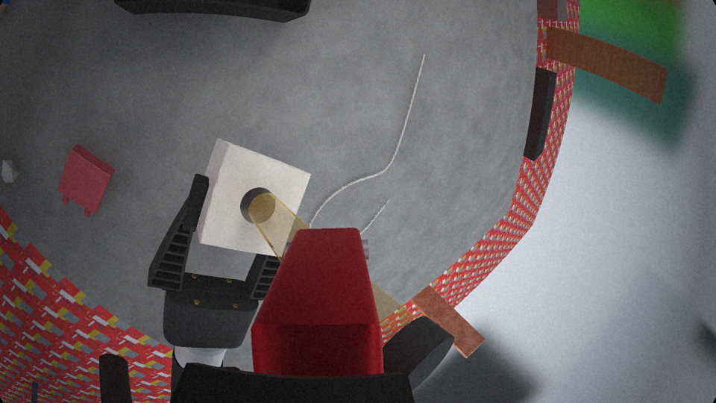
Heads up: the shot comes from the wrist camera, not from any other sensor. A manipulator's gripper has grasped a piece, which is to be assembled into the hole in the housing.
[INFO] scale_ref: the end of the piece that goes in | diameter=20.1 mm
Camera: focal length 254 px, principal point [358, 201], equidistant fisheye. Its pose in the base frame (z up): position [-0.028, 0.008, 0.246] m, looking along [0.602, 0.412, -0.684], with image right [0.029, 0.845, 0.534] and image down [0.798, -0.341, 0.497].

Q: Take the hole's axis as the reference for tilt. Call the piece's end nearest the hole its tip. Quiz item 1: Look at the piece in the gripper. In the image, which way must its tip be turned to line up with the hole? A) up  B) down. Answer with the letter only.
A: B

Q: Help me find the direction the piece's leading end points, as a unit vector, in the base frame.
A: [0.13, -0.10, -0.99]

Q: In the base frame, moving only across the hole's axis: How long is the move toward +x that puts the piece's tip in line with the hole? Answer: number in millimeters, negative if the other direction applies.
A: -1

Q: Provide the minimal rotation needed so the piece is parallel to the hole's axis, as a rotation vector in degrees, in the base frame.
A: [-1, -4, 0]

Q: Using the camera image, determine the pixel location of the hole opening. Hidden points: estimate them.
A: [258, 205]

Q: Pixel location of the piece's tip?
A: [264, 208]

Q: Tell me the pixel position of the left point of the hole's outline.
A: [240, 210]

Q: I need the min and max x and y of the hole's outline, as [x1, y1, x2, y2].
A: [240, 187, 275, 223]

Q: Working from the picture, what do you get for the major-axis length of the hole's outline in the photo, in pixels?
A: 37 px

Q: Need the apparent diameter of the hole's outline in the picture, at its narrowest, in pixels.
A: 34 px

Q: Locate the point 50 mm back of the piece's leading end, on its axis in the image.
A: [302, 251]

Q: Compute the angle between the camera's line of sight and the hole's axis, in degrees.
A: 24 degrees

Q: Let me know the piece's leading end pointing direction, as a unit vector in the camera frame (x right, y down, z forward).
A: [-0.61, -0.35, 0.71]

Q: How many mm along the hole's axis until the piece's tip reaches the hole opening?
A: 6 mm

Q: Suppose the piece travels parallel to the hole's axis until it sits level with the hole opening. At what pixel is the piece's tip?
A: [261, 205]

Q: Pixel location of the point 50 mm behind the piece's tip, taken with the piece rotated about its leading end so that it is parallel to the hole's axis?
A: [301, 244]

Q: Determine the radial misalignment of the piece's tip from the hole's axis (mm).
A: 2 mm

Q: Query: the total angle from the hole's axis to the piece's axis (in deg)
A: 4 degrees
